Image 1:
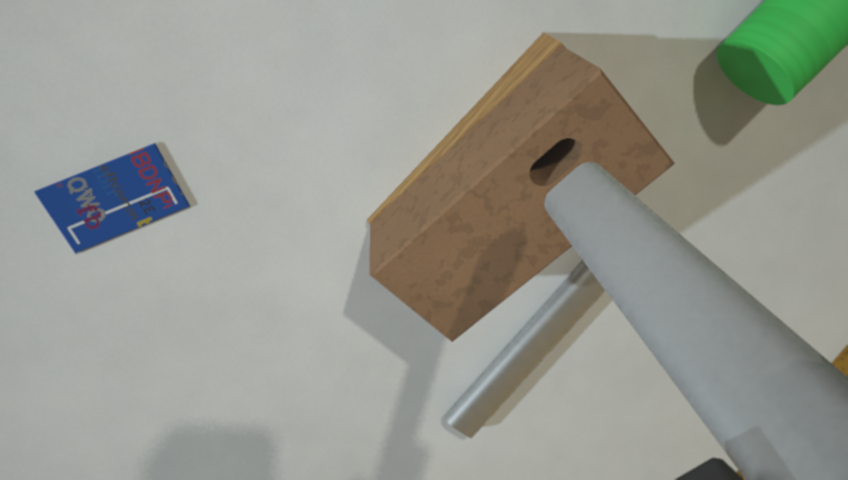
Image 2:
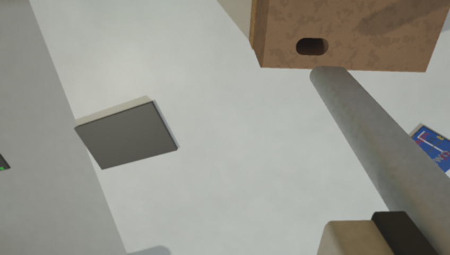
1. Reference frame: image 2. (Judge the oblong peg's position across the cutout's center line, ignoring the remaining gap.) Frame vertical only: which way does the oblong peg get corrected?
Toward the top
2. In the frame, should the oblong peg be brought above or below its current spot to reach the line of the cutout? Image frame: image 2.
Above
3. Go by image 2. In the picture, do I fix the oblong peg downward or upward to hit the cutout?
Fix it upward in the picture.
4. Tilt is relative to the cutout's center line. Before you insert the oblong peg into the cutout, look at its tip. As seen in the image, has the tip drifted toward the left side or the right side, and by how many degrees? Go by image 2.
The right side, 2 degrees
